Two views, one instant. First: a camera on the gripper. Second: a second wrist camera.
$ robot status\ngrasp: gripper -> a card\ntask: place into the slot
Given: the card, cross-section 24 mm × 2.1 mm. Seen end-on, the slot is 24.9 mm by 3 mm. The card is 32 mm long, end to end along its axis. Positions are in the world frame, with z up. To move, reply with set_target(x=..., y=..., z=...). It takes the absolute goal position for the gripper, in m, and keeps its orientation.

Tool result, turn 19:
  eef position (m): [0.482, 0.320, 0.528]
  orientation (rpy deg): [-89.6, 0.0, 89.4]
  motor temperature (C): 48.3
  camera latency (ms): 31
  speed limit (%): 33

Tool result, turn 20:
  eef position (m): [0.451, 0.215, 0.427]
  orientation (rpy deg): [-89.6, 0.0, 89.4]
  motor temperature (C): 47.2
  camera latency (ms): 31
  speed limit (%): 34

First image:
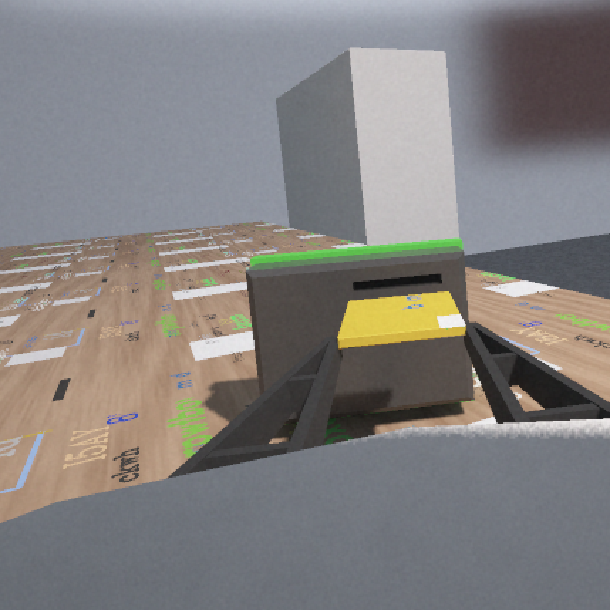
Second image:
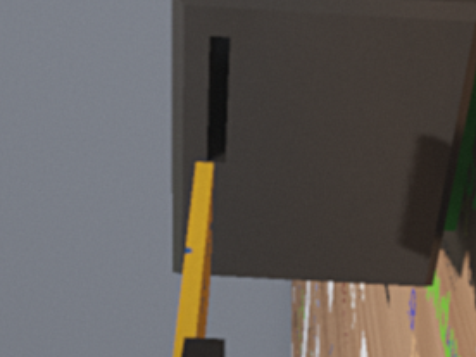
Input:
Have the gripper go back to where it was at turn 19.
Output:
set_target(x=0.482, y=0.320, z=0.528)
